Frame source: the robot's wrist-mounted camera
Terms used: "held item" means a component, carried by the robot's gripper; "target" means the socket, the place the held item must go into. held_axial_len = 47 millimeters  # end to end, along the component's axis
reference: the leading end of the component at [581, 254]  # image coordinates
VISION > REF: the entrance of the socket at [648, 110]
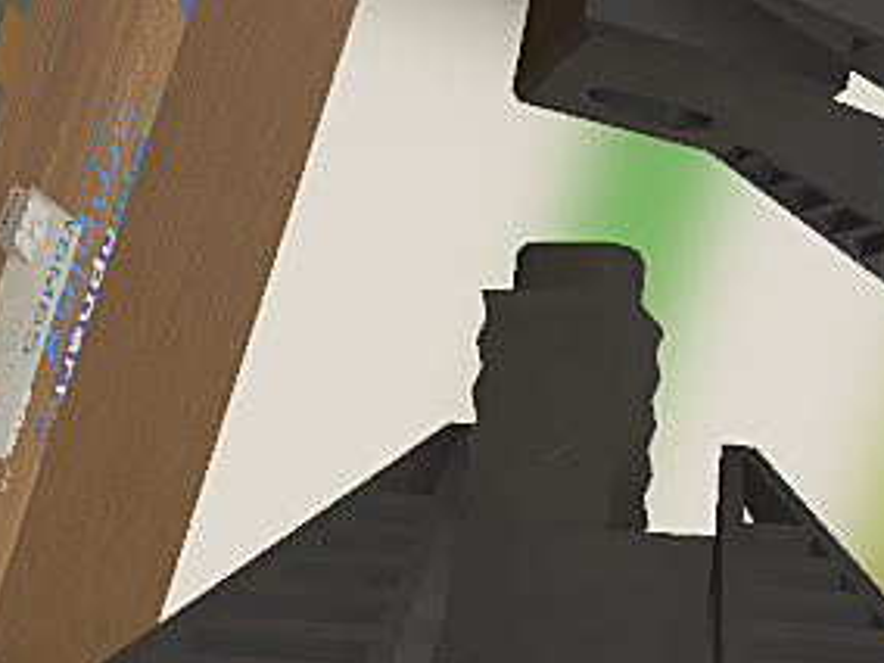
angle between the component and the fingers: 51.1 deg
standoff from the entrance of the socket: 18.6 mm
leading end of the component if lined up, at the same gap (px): [617, 268]

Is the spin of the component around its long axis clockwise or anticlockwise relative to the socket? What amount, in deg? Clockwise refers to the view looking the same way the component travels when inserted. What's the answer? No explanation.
31.6 deg anticlockwise

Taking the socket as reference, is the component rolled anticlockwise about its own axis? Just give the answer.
yes

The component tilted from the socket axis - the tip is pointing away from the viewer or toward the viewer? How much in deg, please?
8.8 deg away

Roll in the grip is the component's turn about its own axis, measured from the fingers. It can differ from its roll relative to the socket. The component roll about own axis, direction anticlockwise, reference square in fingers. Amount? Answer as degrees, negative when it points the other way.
13.6

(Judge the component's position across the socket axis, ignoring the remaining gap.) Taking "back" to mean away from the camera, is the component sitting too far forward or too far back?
too far forward

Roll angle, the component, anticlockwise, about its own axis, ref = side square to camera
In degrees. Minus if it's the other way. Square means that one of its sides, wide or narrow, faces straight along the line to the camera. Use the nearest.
17.6

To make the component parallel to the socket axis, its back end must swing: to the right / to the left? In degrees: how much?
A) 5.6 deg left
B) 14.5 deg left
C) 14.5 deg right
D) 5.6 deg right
A

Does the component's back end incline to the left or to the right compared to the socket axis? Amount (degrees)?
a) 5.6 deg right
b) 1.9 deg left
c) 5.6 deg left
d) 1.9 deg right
a
